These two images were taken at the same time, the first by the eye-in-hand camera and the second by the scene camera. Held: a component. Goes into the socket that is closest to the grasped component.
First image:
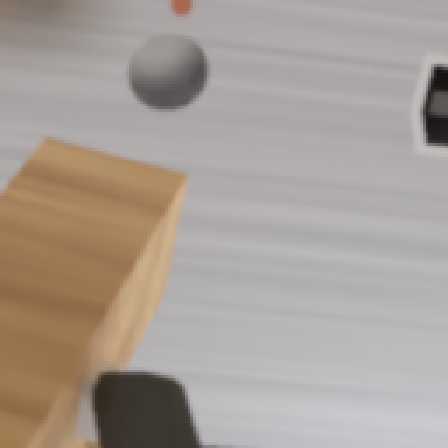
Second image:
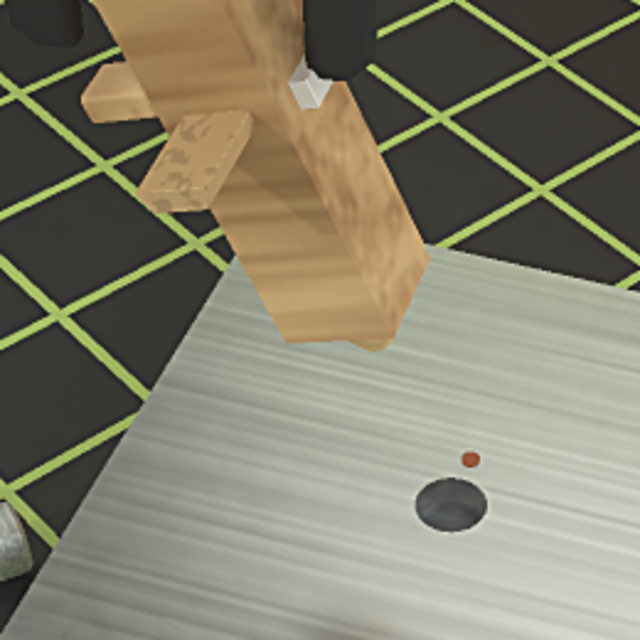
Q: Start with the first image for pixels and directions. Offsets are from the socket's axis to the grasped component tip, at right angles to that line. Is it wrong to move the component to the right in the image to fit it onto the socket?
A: No
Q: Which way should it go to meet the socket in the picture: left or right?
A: Right
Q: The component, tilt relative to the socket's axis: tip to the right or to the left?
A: right
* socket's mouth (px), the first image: (168, 72)
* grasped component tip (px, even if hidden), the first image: (122, 192)
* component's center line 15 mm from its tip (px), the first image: (69, 272)
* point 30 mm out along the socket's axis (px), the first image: (219, 204)
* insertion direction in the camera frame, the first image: [-0.09, -0.45, 0.89]
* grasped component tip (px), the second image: (379, 339)
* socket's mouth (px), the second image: (451, 504)
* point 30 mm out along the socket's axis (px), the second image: (453, 291)
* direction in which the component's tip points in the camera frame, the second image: [0.31, 0.70, 0.65]
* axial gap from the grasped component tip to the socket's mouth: 23.9 mm
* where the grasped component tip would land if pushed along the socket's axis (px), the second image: (383, 506)
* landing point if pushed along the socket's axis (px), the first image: (94, 88)
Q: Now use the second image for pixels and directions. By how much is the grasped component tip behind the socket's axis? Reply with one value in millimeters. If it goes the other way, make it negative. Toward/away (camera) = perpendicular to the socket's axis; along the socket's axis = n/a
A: -0.1
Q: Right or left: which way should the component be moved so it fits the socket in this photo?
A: right
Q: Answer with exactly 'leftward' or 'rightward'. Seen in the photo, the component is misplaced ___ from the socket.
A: leftward
